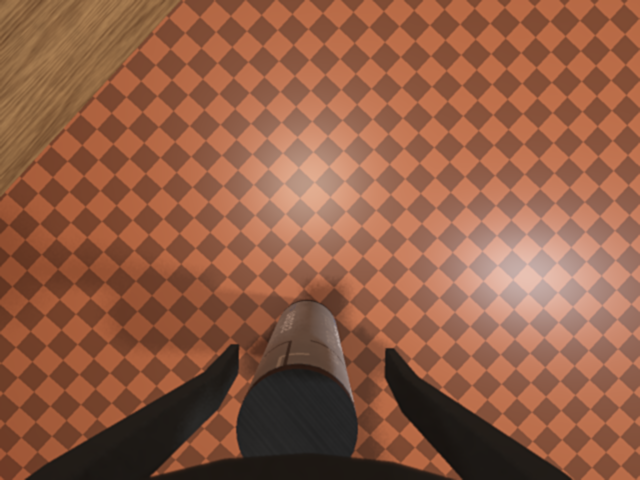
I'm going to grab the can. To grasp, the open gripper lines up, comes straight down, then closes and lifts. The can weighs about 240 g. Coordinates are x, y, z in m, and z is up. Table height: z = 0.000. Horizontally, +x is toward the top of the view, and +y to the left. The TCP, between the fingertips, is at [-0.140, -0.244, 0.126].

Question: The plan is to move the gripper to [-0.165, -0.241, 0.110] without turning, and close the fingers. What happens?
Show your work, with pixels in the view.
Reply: Open fingertips: [243, 393] and [372, 396]
Their height above the table: 0.110 m
Way in: clear.
The fingers overlap it by 0.024 m from their tips.
Width at the pads: 0.053 m
Once gripped, the pads press on it head-on.
Weight: about 240 g
Center of mass: [303, 361], 0.002 m horizontally from the middle of where it's gripped
The pads can hold that.
Answer: It's held firmly, and lifts cleanly.

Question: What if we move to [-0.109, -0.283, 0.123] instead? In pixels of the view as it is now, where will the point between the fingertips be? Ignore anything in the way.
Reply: [396, 292]

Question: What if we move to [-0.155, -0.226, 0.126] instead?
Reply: [273, 393]
